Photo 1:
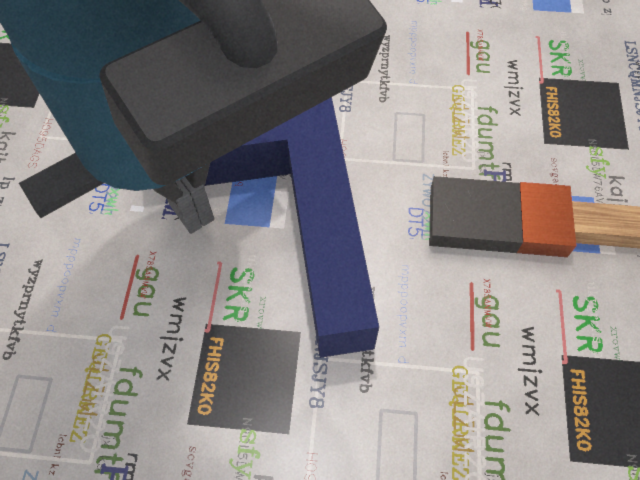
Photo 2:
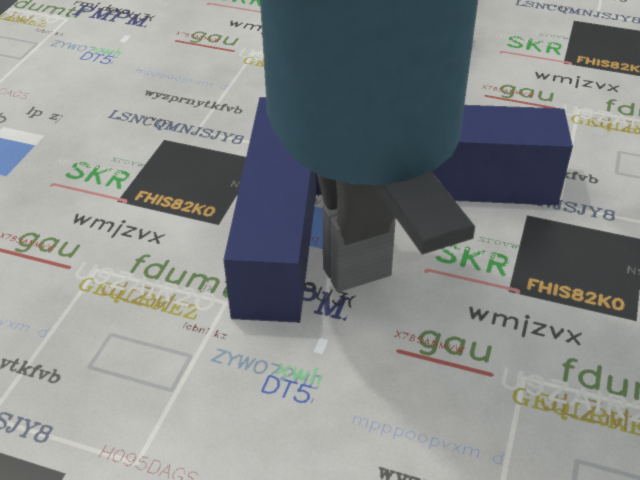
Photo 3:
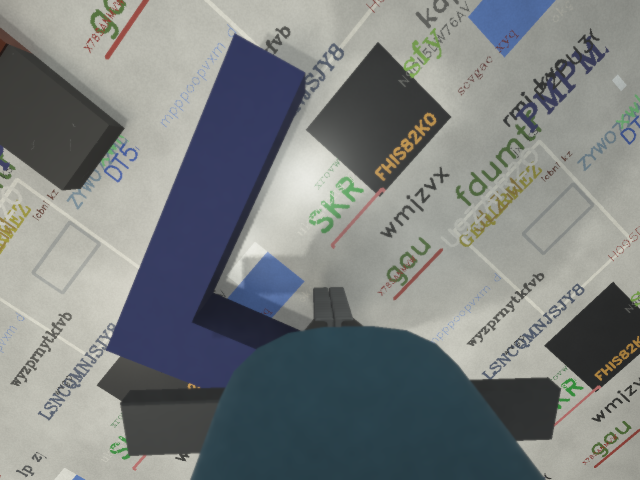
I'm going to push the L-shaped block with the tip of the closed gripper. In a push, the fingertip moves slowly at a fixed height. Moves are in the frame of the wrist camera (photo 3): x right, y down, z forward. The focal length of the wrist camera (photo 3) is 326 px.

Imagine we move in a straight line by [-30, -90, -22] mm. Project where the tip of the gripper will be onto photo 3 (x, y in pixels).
[258, 108]

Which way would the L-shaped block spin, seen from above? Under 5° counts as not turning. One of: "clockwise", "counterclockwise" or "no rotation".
counterclockwise
